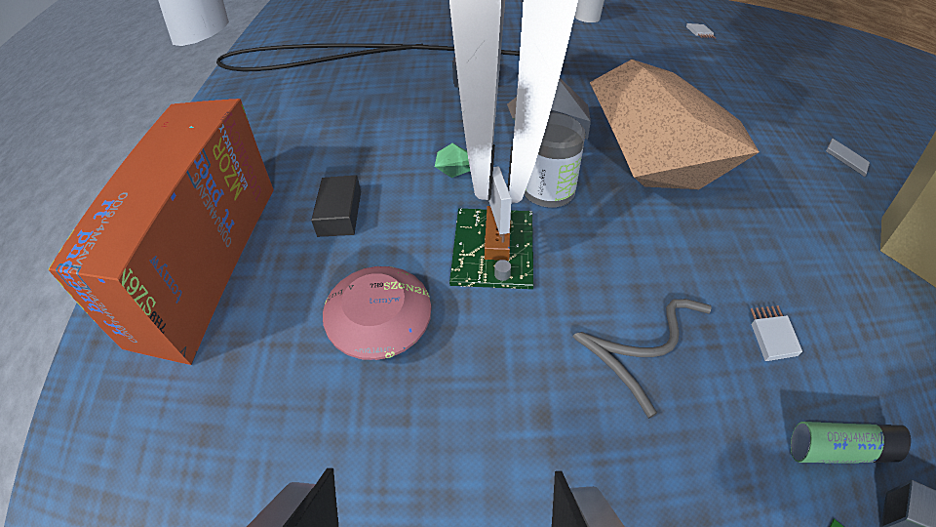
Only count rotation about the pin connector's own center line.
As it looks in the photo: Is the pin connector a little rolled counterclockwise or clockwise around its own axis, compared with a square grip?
counterclockwise

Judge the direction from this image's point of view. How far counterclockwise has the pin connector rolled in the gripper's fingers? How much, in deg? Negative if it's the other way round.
+20

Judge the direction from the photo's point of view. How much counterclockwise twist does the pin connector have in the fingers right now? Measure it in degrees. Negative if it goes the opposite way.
+20
